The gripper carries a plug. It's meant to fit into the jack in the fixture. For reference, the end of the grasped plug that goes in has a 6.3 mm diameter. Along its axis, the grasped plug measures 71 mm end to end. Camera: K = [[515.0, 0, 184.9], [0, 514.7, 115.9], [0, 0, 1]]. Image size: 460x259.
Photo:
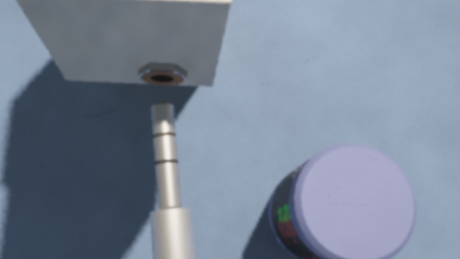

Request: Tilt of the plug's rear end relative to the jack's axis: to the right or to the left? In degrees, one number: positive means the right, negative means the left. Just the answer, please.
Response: 7
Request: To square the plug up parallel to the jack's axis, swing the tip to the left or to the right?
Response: Right
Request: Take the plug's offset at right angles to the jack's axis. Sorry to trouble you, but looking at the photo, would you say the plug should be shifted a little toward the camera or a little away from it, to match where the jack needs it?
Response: away
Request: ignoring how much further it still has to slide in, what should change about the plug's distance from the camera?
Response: make it farther
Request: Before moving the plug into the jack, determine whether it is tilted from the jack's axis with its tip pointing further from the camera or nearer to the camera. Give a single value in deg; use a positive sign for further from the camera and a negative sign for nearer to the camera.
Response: 0
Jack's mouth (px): (162,78)
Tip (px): (161,103)
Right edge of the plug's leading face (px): (169,103)
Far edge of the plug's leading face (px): (161,105)
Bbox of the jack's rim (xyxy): [150, 74, 174, 82]
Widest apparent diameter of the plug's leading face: 16 px
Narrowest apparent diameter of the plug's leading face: 4 px
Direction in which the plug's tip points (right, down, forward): [-0.09, -0.97, 0.24]
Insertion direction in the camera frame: [0.04, -0.97, 0.26]
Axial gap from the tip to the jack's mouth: 8.4 mm
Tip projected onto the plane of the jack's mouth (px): (163,75)
